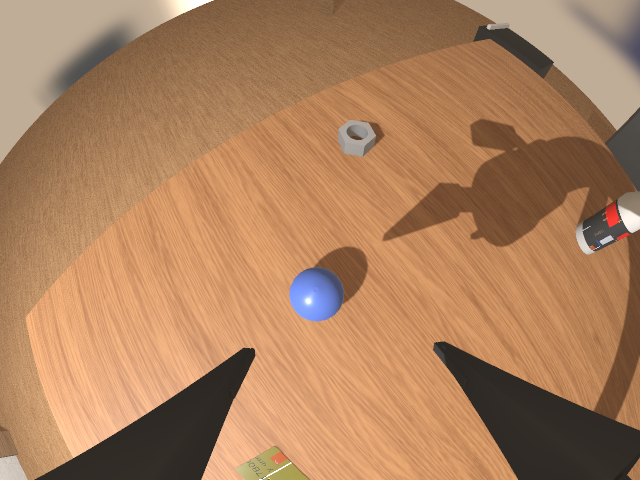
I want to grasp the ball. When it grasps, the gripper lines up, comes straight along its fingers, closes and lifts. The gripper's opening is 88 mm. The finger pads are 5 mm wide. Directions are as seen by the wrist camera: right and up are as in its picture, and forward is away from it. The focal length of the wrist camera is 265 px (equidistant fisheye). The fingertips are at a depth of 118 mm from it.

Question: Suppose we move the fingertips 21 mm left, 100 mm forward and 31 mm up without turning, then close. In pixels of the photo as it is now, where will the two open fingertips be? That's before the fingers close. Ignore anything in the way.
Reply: [257, 267] and [363, 266]

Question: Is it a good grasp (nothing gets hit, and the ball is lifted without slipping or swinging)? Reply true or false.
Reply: false

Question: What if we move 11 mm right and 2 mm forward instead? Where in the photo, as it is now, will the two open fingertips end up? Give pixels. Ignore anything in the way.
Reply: [277, 351] and [449, 342]

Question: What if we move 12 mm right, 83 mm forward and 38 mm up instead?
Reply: [294, 261] and [407, 259]

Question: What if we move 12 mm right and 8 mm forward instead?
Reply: [282, 346] and [447, 337]

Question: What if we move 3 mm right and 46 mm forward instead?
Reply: [275, 323] and [409, 320]

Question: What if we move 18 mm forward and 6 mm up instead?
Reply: [262, 329] and [421, 324]

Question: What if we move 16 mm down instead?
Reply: [257, 379] and [429, 373]

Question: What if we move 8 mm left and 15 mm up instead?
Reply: [238, 321] and [422, 318]

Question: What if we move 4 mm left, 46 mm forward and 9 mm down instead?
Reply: [265, 335] and [398, 333]
